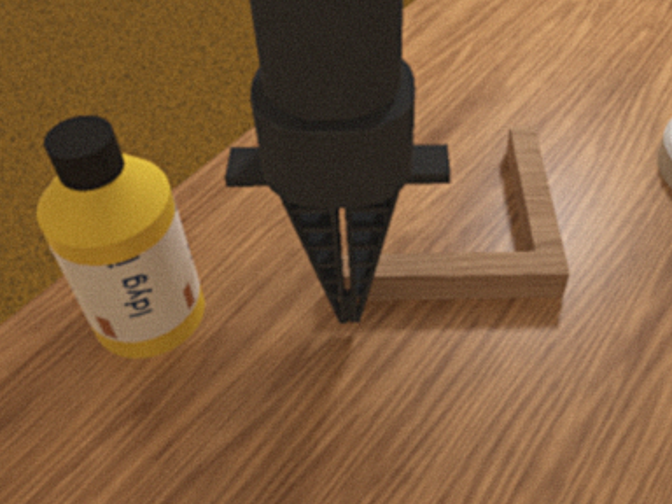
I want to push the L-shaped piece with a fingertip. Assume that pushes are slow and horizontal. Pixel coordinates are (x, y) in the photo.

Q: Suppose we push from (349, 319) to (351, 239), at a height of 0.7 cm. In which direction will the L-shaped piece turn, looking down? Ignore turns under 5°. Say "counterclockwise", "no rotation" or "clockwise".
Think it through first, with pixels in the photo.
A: In the photo, it goes mostly up.
The center of mass is at (489, 237).
The push's line passes left of the center of mass.
Pushing up, left of the center of mass, turns it clockwise.
Answer: clockwise
